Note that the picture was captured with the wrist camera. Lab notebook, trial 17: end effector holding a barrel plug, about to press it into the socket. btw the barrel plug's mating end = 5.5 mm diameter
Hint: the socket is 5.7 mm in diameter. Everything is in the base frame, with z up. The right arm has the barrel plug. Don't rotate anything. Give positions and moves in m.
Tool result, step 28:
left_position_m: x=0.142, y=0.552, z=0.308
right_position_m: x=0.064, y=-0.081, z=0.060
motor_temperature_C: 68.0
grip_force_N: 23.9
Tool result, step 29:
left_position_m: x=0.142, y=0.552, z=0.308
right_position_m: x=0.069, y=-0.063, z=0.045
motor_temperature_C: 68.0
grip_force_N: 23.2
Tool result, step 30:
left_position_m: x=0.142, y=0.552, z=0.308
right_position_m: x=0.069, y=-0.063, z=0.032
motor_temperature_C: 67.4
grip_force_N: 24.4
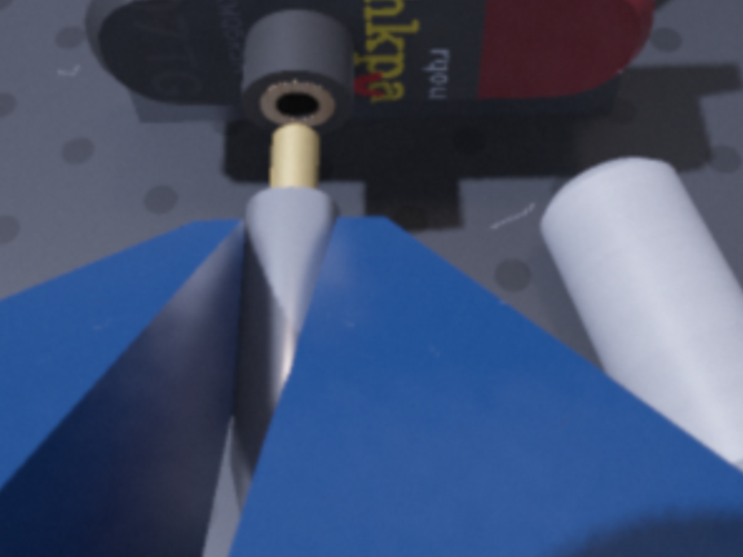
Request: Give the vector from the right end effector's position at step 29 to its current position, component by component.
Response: x=0.000, y=0.000, z=-0.013
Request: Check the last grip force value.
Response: 24.4 N
